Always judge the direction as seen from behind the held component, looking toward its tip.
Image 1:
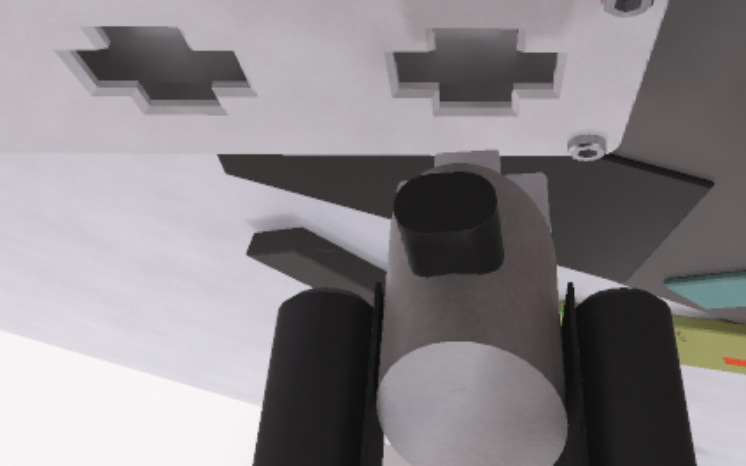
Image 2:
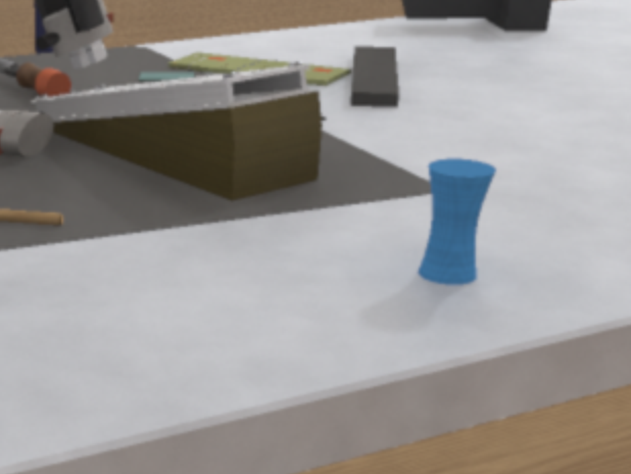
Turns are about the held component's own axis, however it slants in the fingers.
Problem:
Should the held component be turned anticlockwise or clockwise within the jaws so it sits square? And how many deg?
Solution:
6 deg clockwise
